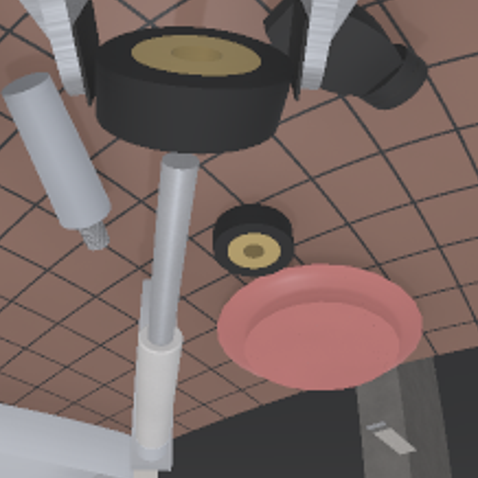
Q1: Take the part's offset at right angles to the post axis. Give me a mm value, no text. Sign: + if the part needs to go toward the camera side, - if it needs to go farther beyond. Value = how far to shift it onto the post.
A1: 1.8
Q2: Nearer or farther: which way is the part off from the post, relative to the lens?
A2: Farther
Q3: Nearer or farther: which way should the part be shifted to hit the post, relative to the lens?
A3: Nearer
